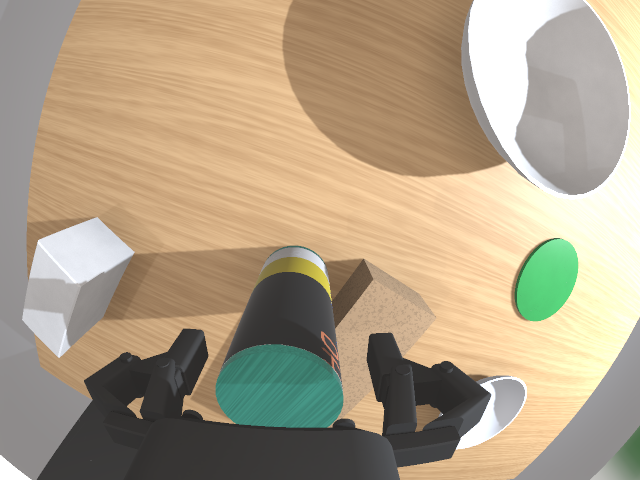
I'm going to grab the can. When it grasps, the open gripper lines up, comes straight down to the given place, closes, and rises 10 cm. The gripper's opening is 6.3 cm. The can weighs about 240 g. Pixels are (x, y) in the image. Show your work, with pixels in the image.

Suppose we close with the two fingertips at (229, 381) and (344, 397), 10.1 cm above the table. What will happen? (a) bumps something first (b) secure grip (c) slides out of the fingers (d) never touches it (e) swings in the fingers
Way in: clear.
The fingers overlap it by 3.3 cm from their tips.
They meet a corner or a slope.
That's too steep for friction to hold.
Answer: c
